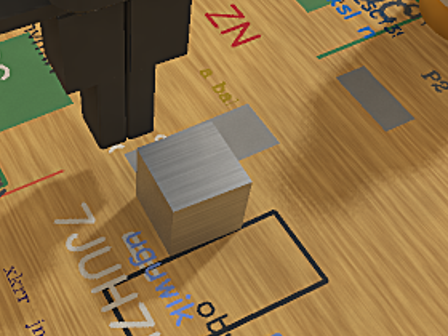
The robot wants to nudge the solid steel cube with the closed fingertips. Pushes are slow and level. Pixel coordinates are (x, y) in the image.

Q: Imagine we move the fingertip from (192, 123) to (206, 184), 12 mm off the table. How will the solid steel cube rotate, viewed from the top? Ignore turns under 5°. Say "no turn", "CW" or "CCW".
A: CW
